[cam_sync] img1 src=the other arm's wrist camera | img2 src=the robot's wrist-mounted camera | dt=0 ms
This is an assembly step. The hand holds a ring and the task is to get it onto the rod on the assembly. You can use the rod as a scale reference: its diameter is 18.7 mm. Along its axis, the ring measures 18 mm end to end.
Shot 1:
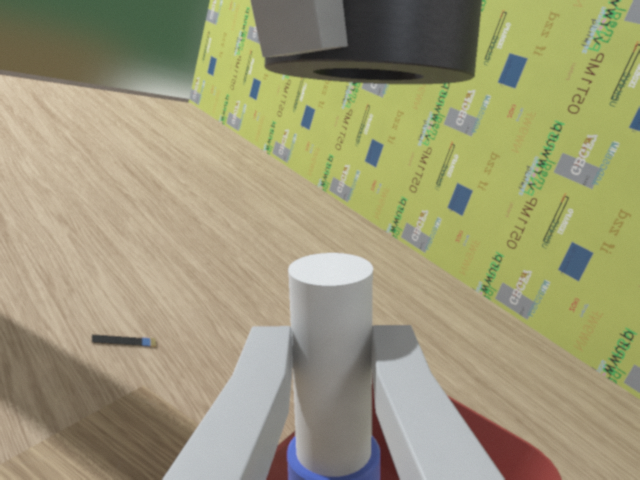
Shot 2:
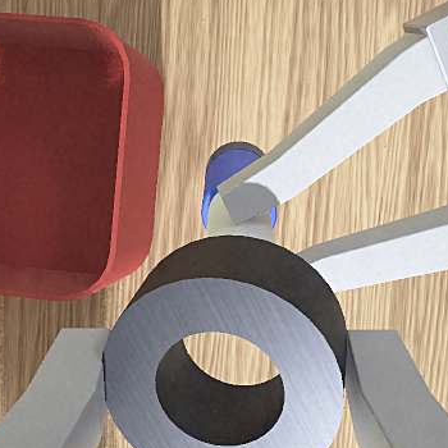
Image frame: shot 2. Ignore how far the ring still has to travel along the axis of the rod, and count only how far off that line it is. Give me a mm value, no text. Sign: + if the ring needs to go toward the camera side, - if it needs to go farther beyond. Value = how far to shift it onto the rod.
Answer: -8.4
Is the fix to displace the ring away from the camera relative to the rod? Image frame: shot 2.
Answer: Yes
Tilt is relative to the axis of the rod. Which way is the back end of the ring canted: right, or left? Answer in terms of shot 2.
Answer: It's canted left.
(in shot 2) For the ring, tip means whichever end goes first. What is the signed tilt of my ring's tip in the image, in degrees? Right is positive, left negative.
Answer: 10°
